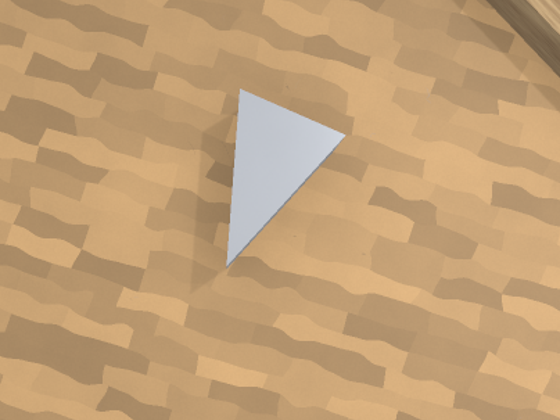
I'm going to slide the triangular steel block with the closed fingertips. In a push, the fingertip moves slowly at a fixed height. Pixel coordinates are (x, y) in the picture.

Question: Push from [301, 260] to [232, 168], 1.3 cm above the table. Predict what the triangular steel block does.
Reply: It slides, and turns clockwise by about 55° (seen from above).
